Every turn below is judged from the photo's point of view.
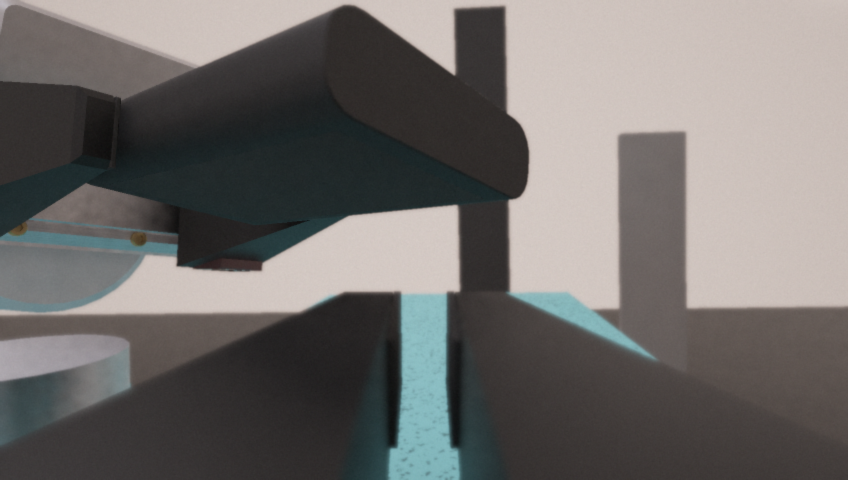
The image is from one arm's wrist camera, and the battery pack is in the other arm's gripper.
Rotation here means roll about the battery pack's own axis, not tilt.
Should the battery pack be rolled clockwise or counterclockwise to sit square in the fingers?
Counterclockwise
